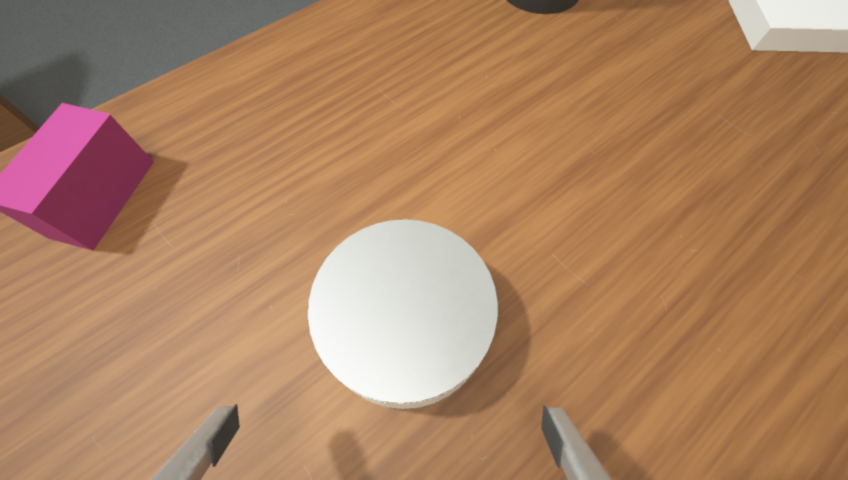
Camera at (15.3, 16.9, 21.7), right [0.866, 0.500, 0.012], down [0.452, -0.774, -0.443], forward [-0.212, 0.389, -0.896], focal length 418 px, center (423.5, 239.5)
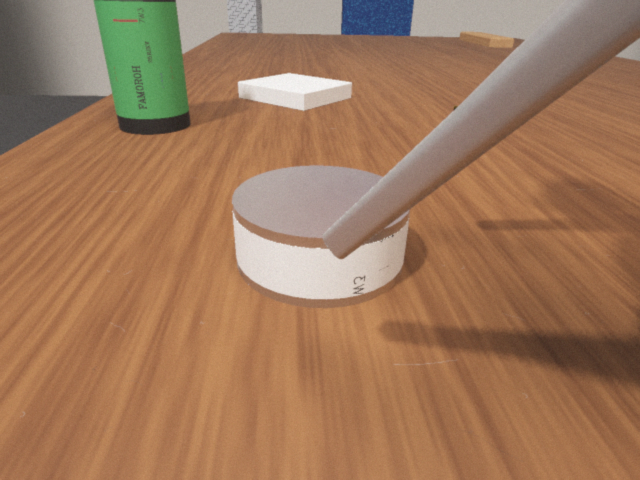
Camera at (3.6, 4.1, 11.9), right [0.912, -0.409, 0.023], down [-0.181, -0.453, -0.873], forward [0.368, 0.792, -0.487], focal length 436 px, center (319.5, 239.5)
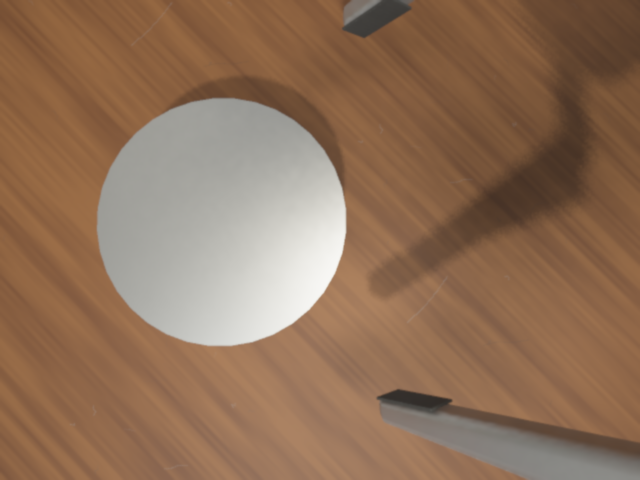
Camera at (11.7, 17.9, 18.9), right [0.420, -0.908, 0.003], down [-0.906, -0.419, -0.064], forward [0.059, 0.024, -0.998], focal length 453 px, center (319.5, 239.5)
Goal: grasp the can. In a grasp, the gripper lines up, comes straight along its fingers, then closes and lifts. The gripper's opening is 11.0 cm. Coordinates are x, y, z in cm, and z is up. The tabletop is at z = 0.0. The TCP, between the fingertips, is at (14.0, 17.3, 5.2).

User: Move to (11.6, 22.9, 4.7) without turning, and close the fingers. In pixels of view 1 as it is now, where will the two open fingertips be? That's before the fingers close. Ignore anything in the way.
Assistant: (288, 266) and (539, 268)

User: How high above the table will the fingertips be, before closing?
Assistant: 4.7 cm

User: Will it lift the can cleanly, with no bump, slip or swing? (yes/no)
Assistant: no

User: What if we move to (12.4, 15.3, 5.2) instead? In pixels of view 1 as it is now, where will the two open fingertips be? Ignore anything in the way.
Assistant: (167, 441) and (479, 442)

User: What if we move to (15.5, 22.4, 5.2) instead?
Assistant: (354, 315) and (626, 317)
